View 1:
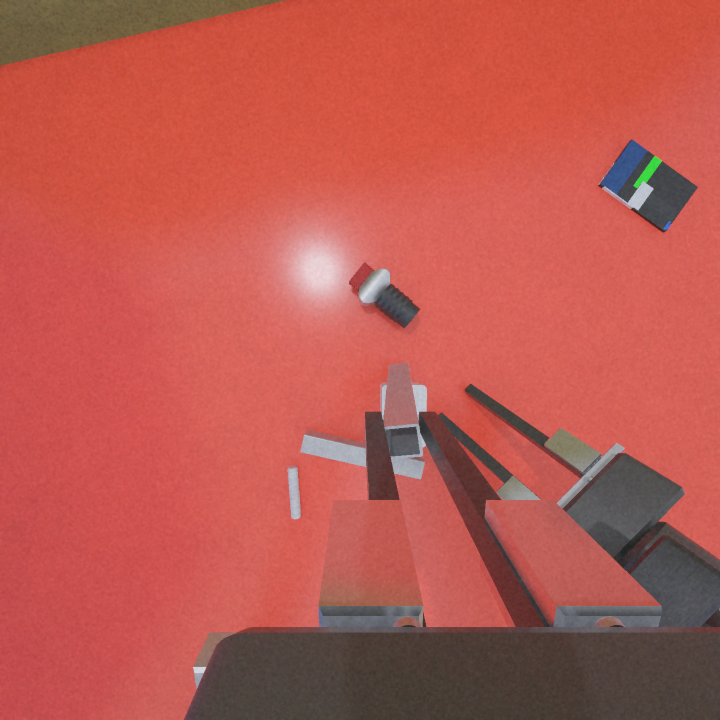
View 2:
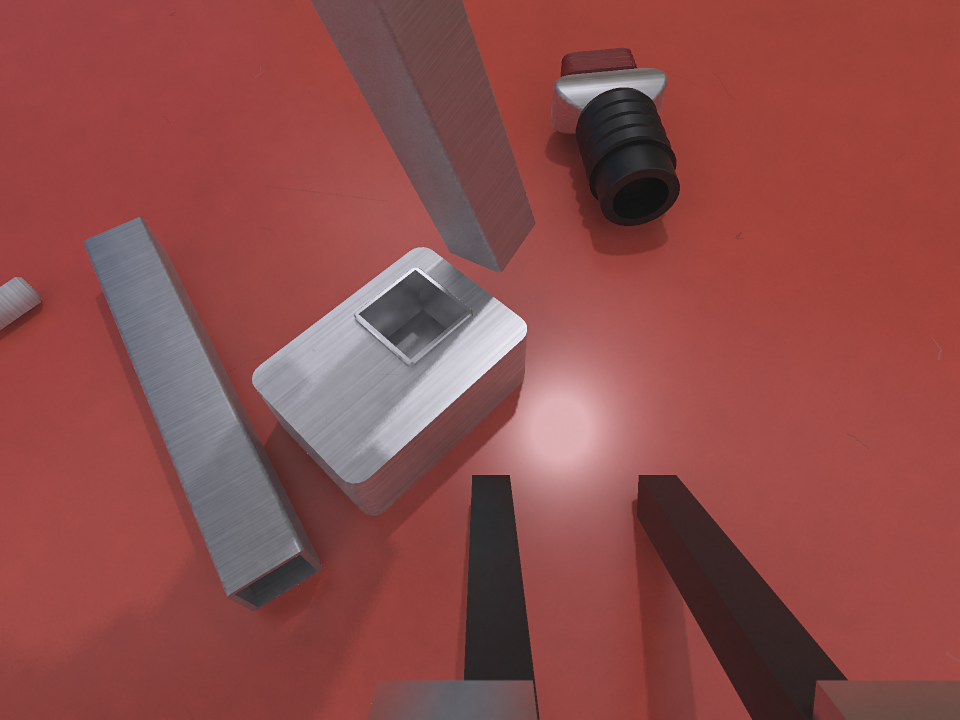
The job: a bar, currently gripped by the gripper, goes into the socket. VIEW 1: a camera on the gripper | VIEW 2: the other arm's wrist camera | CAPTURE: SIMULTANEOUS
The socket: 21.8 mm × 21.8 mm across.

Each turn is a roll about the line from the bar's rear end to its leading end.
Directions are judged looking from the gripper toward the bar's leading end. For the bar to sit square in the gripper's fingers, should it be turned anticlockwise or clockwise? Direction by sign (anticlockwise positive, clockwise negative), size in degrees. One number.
-10.2
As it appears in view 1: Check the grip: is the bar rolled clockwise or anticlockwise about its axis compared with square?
Anticlockwise
